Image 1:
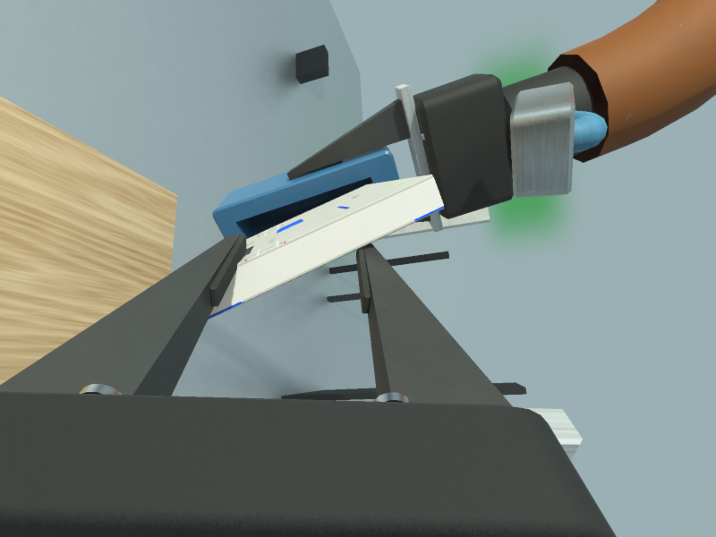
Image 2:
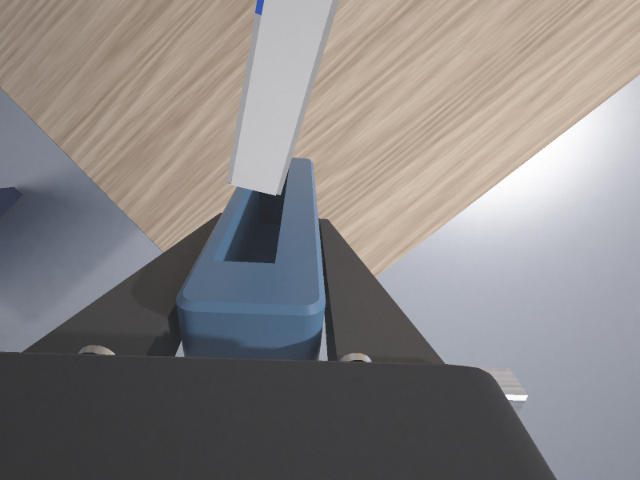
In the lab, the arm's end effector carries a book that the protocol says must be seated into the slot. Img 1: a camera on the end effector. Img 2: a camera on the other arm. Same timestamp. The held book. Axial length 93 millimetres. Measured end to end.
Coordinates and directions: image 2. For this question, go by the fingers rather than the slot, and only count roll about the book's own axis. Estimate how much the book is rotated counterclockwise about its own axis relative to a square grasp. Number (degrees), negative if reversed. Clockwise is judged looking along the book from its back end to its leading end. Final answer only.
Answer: +27.9
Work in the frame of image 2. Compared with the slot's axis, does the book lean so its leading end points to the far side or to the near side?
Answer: far side
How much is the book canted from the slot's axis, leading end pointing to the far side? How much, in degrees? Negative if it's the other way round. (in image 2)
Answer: +15.2
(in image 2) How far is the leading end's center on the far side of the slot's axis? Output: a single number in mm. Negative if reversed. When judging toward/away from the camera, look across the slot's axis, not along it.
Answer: +0.7
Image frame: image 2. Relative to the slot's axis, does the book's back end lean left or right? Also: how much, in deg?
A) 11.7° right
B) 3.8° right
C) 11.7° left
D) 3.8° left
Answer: A
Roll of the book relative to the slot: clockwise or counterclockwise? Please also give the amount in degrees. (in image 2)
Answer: counterclockwise, 3.5°
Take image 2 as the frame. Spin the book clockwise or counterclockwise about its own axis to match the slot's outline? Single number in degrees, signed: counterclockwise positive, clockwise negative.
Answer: -3.5
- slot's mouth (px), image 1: [306, 210]
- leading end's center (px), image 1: [301, 226]
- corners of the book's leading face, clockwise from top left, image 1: [223, 249], [366, 184], [374, 204], [234, 268]
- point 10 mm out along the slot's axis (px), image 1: [305, 216]
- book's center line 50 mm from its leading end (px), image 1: [308, 234]
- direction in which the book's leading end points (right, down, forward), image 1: [-0.20, -0.18, 0.96]
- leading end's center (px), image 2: [266, 112]
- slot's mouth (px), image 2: [264, 195]
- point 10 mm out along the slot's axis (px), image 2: [264, 166]
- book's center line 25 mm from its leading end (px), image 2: [287, 21]
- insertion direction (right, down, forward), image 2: [-0.08, 0.88, 0.46]
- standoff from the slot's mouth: 26.7 mm
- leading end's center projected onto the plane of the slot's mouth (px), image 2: [266, 194]
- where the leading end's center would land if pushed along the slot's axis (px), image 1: [304, 210]
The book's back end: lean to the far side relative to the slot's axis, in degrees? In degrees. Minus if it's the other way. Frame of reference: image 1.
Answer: -18.6
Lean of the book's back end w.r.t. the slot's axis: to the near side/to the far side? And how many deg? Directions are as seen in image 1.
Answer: near side, 18.6°
